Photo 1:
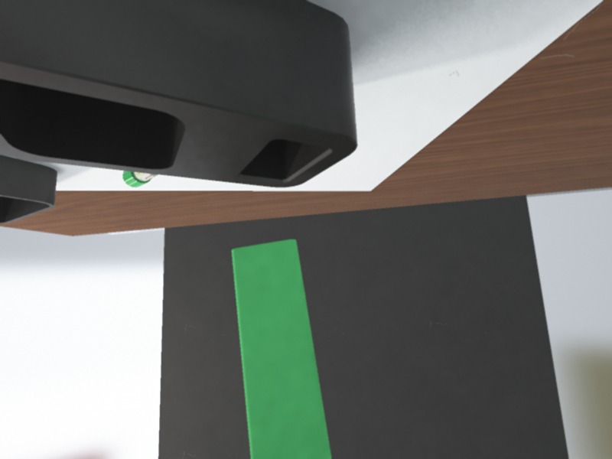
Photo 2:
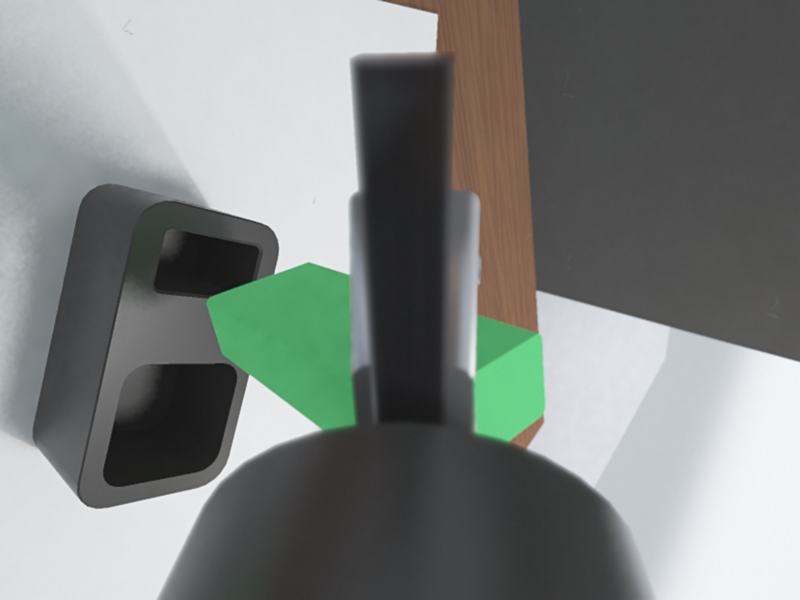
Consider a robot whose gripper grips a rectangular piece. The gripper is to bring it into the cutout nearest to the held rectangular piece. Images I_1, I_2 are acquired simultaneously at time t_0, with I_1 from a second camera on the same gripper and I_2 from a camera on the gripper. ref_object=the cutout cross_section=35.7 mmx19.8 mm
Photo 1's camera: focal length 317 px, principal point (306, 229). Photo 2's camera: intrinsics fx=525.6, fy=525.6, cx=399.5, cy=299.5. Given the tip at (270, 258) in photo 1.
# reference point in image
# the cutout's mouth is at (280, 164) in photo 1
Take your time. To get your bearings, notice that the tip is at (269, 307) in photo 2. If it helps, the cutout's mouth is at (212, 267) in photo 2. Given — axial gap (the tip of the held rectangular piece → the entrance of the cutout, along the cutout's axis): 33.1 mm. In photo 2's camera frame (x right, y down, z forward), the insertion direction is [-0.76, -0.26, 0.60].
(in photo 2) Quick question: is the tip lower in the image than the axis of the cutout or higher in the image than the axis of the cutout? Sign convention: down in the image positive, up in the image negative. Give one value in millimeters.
4.5
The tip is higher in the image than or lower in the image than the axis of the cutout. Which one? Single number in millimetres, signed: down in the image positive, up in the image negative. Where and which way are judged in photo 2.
4.5
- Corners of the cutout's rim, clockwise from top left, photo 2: (168, 228), (262, 247), (249, 300), (154, 290)
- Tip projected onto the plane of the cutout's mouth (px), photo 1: (268, 163)
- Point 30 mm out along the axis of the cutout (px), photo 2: (266, 289)
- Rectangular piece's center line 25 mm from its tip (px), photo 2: (311, 328)
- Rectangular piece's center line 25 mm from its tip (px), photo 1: (281, 336)
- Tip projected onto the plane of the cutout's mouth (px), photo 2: (209, 280)
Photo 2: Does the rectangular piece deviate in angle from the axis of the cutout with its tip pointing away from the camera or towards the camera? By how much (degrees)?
12° away
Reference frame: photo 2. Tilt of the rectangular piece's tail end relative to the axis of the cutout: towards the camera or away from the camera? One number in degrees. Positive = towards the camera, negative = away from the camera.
12
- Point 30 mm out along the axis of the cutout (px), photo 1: (283, 249)
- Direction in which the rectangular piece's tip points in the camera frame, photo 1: [-0.16, -0.93, 0.32]
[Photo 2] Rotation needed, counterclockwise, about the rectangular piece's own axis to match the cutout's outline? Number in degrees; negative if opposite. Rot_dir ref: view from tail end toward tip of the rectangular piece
-29
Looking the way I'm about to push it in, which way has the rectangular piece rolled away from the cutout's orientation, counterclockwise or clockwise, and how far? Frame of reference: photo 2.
Counterclockwise, 29°.
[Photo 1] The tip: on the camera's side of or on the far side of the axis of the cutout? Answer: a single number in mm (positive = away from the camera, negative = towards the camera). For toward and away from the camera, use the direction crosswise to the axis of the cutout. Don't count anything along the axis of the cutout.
-1.8
